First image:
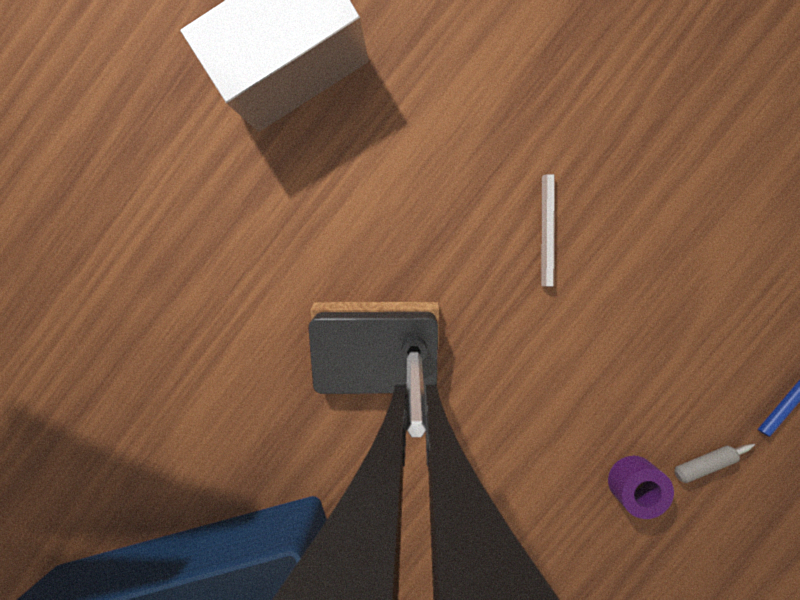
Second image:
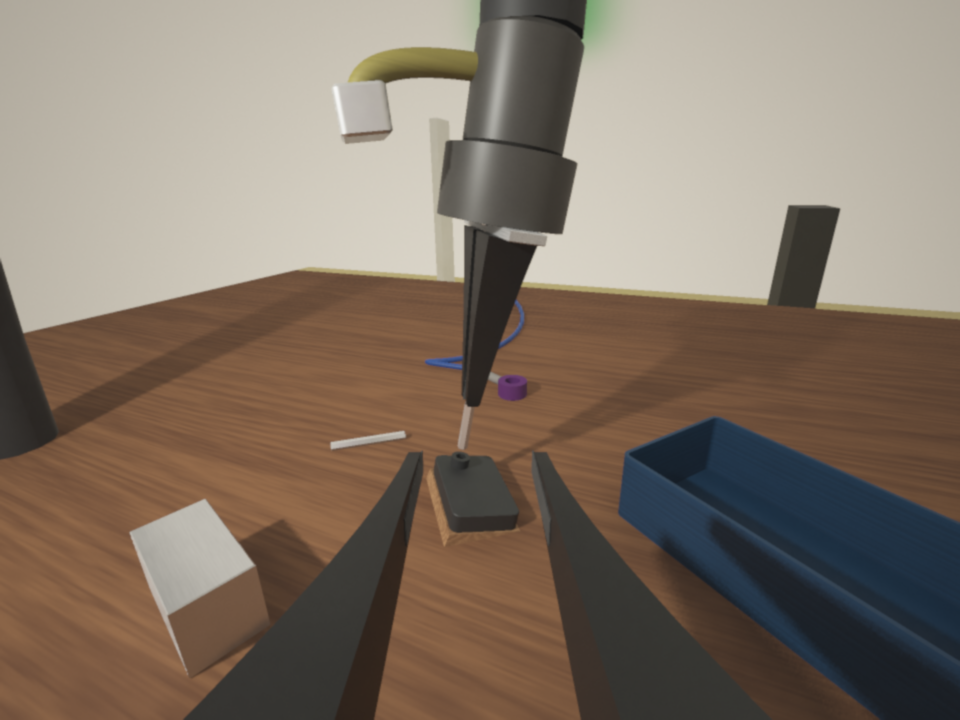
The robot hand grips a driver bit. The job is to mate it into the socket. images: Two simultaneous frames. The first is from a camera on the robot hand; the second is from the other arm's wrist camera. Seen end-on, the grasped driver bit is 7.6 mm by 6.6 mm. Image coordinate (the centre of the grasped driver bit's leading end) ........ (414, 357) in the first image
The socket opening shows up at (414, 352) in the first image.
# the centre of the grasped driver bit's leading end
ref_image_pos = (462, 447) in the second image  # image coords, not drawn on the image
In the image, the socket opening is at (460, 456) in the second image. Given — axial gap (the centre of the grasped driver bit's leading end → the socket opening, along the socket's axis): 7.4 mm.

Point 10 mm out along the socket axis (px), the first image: (414, 359)
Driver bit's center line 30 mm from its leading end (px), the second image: (468, 411)
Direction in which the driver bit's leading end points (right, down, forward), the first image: [-0.02, -0.27, 0.96]
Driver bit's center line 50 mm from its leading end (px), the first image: (415, 409)
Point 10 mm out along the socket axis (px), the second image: (462, 444)
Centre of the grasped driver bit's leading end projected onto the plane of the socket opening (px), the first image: (414, 352)
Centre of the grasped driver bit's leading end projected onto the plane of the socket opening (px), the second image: (460, 456)
